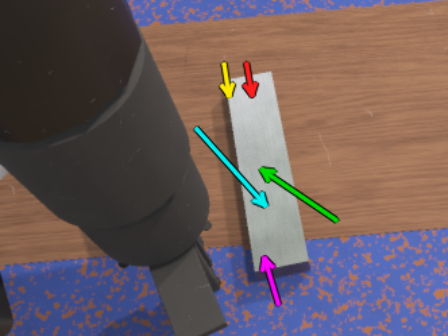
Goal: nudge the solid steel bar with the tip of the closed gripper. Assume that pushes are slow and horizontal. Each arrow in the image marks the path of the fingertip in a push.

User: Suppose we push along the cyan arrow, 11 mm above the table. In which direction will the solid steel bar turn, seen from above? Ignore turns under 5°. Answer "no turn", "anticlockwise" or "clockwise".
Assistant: anticlockwise
